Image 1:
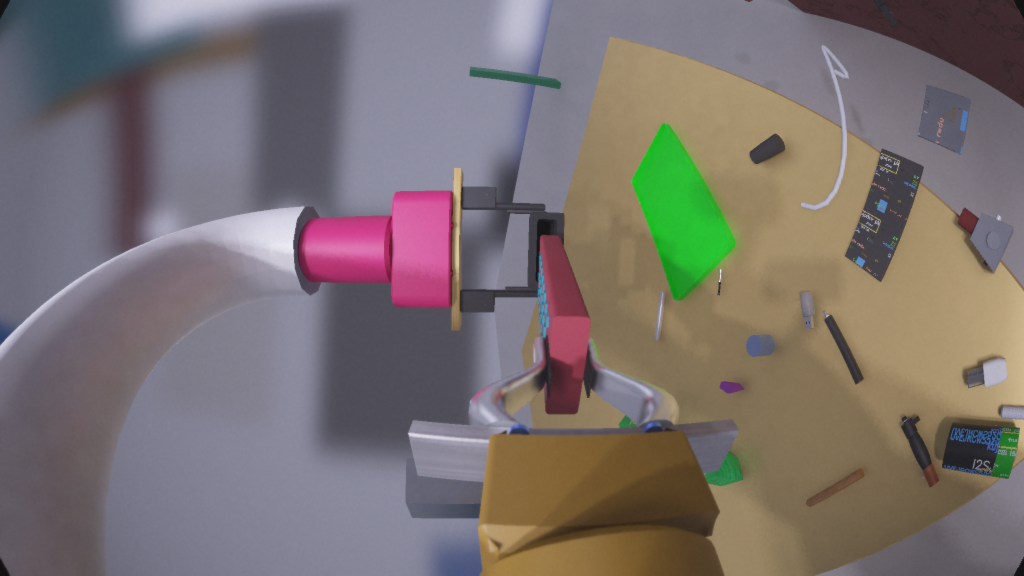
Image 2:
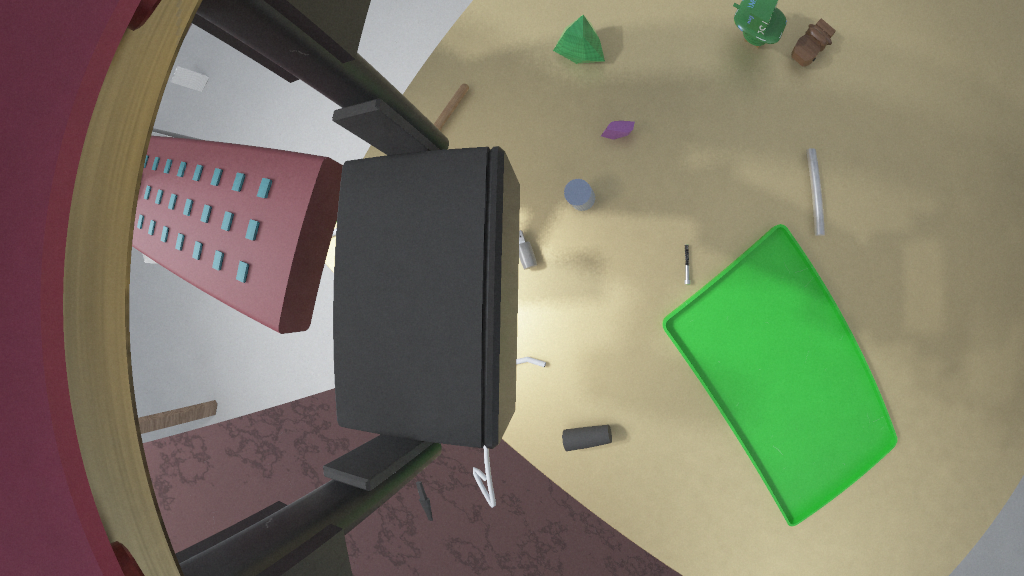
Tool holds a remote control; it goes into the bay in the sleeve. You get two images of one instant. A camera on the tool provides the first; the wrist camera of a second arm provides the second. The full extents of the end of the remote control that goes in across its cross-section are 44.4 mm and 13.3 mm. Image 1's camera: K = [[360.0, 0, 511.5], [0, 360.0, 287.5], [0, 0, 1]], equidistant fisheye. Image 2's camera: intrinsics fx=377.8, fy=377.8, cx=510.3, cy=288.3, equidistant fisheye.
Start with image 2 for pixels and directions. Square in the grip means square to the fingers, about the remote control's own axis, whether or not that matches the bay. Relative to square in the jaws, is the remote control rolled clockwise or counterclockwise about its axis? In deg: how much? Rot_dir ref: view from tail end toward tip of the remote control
0°
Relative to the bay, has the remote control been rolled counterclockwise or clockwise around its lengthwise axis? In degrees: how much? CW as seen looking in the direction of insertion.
0°
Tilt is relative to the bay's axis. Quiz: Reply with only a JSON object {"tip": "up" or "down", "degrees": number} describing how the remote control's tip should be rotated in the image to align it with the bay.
{"tip": "up", "degrees": 16}
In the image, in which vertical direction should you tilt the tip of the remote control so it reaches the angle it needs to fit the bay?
Up
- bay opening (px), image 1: [546, 250]
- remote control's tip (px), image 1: [548, 267]
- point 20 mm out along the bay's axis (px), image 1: [548, 251]
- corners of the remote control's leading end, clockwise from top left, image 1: [540, 235], [560, 235], [556, 298], [537, 297]
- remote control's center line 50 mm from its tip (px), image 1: [554, 296]
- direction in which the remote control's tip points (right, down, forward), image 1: [0.04, -0.37, 0.93]
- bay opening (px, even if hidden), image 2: [363, 294]
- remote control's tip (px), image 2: [313, 248]
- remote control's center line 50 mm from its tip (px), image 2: [208, 212]
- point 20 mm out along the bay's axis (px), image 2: [298, 292]
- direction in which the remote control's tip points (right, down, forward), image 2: [0.95, 0.29, -0.14]
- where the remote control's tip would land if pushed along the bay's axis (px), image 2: [366, 246]
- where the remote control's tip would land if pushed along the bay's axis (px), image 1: [547, 266]
